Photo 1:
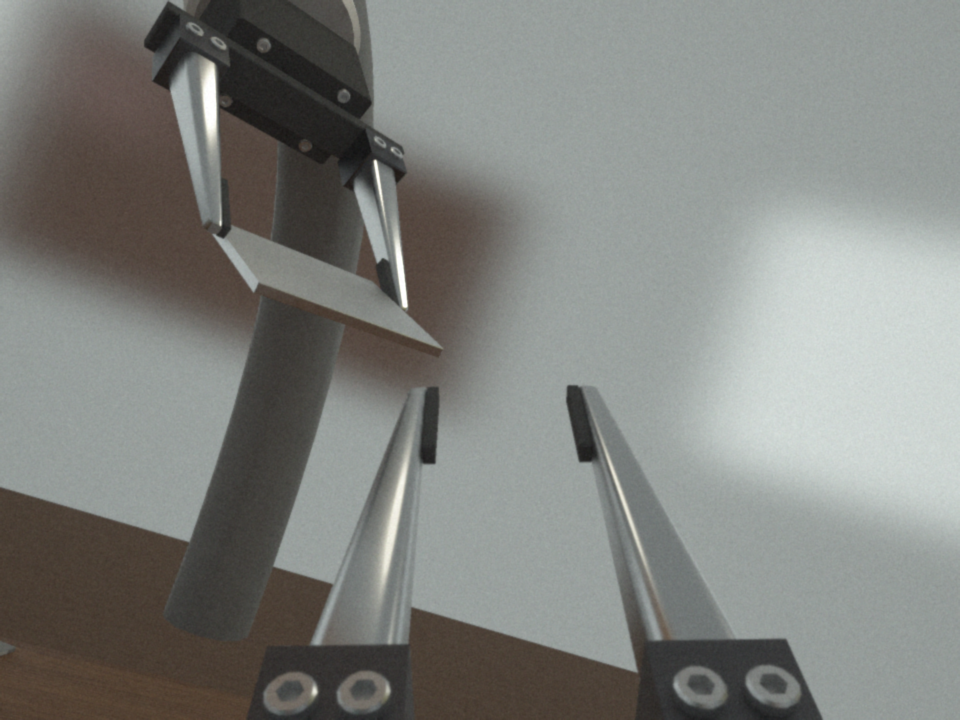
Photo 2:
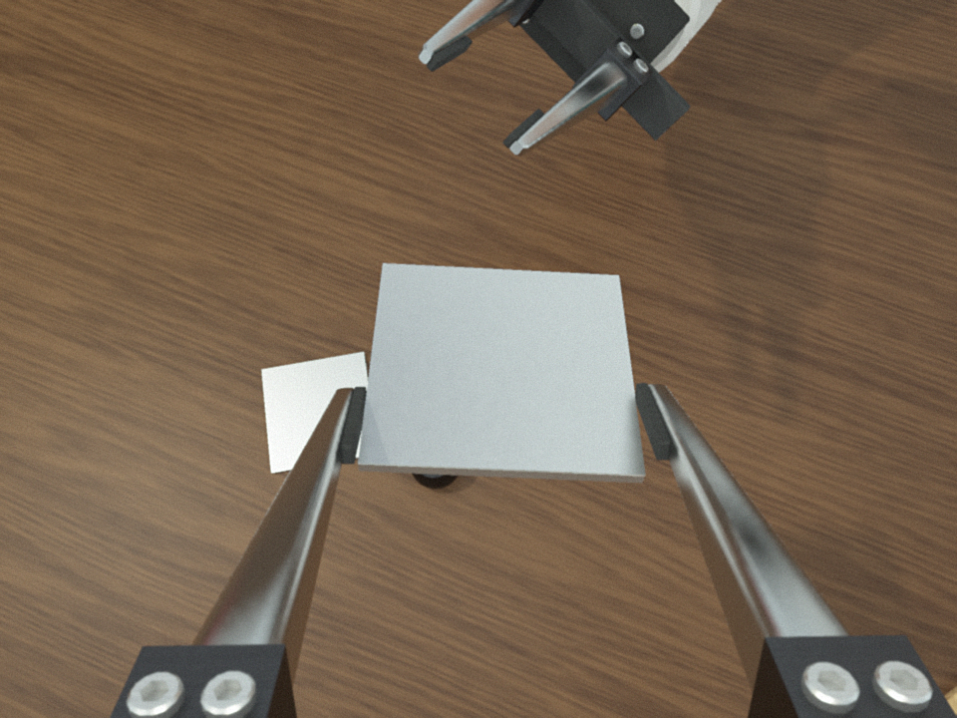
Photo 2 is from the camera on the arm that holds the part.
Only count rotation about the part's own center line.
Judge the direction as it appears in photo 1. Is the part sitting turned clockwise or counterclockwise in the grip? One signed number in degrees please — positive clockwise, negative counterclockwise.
-3
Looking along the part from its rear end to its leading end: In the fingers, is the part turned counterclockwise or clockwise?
clockwise
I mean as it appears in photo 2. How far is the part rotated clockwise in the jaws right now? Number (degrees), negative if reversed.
3
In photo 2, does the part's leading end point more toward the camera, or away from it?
away
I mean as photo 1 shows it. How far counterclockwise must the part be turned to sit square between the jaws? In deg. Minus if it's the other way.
-3
